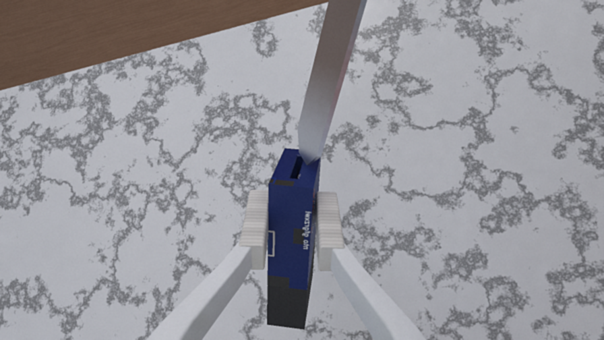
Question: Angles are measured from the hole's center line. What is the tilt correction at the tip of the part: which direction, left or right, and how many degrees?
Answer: Right, 10°
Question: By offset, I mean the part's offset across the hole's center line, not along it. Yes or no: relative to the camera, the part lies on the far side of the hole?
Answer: Yes
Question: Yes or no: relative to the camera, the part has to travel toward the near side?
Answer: Yes
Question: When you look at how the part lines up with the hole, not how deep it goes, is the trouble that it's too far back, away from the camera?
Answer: Yes
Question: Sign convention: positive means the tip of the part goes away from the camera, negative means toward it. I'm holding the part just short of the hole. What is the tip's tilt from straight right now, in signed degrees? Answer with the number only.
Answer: 8
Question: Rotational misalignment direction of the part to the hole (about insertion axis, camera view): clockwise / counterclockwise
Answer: counterclockwise
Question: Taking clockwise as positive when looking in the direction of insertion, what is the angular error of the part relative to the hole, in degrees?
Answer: -28°
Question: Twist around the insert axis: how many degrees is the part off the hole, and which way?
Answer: 28°, counterclockwise
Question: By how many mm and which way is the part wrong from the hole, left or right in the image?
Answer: 2.4 mm right
